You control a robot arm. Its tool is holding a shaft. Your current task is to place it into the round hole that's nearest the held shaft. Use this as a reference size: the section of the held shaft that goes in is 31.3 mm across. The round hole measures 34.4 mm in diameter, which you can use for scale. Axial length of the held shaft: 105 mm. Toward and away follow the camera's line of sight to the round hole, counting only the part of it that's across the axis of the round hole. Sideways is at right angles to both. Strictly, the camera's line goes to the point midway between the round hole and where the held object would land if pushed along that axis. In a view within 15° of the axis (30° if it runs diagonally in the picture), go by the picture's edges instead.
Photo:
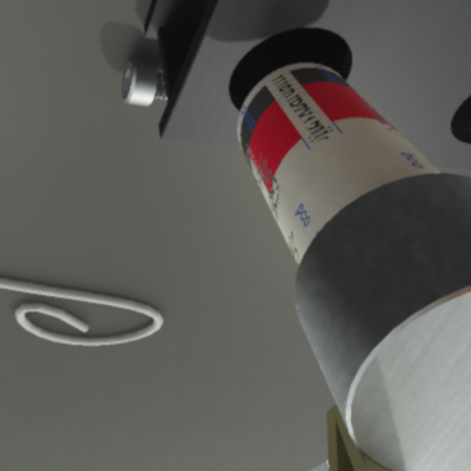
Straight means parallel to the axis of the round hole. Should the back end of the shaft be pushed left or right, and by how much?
Left, 9°
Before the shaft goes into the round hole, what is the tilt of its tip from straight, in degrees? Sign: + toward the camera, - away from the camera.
-25°
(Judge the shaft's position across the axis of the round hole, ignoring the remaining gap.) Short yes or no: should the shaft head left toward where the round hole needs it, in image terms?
No
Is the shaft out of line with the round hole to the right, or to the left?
left
